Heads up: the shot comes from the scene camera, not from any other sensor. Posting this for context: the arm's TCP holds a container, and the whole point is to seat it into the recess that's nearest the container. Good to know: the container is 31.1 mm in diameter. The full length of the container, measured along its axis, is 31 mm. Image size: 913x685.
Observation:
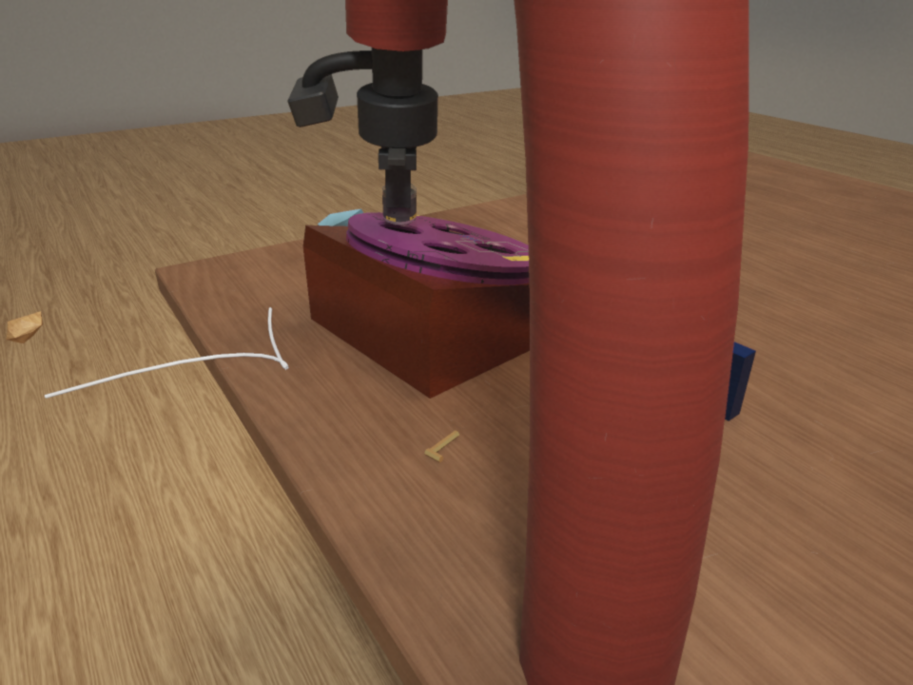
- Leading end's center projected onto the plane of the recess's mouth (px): (398, 227)
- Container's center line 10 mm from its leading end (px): (399, 208)
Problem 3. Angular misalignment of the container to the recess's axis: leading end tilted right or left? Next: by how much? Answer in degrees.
9° right
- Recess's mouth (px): (401, 227)
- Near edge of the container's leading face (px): (399, 225)
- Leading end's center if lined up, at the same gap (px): (402, 219)
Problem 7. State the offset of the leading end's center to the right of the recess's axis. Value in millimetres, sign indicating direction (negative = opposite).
-3
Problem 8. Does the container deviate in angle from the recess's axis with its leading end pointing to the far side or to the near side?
Far side
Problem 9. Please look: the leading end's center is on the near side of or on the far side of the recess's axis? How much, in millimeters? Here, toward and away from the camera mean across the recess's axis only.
Unclear from this view: probably between 3 mm to the near side and 18 mm to the far side. I'd look again from closer, or from another side.
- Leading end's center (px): (399, 218)
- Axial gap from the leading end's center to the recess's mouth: 8 mm
